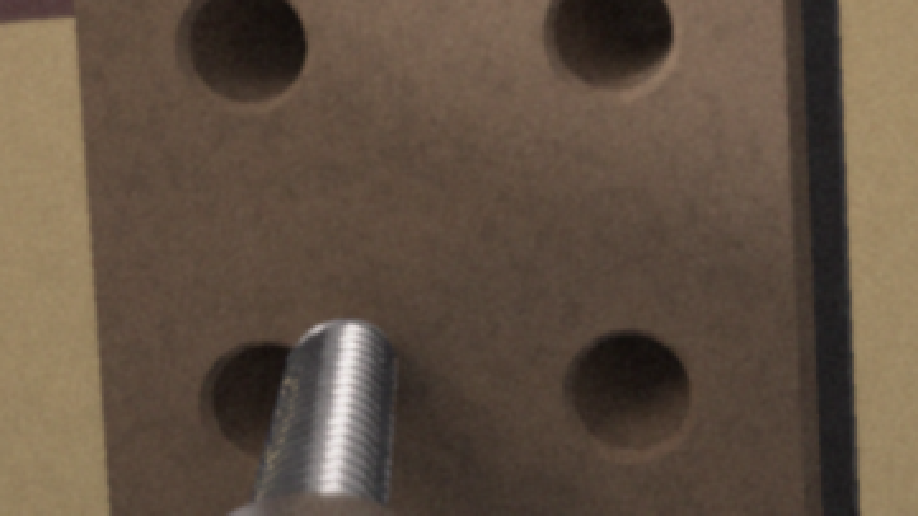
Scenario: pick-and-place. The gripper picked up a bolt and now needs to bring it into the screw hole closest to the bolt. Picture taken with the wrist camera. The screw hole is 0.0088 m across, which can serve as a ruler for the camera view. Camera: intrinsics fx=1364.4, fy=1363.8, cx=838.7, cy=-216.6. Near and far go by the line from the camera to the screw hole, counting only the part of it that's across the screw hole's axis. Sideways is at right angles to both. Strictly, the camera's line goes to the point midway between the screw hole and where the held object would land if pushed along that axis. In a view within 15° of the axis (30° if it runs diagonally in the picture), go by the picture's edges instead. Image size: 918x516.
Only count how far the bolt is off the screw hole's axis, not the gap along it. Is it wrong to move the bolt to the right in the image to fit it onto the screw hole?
Yes
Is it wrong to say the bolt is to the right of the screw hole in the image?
No
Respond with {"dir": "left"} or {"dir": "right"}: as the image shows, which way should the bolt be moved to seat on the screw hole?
{"dir": "left"}
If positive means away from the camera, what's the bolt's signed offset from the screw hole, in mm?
-7 mm
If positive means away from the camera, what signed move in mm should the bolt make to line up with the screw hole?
+7 mm
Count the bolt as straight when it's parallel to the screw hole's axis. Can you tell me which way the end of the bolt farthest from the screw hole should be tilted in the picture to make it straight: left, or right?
Left
